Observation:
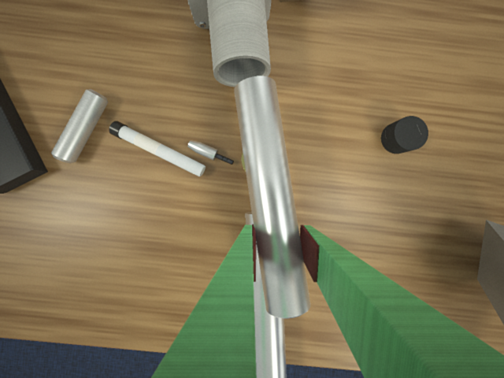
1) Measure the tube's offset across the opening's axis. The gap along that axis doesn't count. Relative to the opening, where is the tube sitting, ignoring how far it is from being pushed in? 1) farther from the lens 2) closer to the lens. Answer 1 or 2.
2
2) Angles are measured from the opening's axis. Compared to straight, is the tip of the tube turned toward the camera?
No
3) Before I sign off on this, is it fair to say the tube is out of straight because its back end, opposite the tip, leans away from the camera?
No
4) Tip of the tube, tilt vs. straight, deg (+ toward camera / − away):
-2.8°
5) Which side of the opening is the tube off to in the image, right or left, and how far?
Right, 7 mm
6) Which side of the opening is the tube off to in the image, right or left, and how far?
Right, 7 mm
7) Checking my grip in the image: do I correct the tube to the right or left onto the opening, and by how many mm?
Left, 7 mm
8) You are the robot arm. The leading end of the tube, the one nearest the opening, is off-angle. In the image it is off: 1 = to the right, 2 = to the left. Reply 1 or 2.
2
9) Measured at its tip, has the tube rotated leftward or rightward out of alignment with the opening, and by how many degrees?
Leftward, 3.3°
